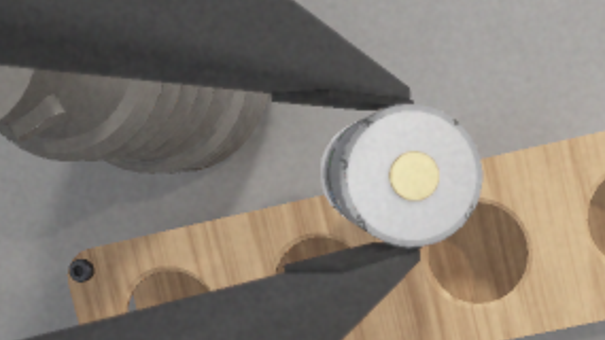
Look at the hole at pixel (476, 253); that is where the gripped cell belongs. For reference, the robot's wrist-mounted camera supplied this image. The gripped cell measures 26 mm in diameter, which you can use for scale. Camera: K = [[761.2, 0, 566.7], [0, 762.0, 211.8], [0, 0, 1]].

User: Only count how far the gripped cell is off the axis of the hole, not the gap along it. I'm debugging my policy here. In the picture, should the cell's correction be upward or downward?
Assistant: Downward
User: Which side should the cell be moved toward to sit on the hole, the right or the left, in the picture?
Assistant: right
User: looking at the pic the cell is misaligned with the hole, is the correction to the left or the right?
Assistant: to the right
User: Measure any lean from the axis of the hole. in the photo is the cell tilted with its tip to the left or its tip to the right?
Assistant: left
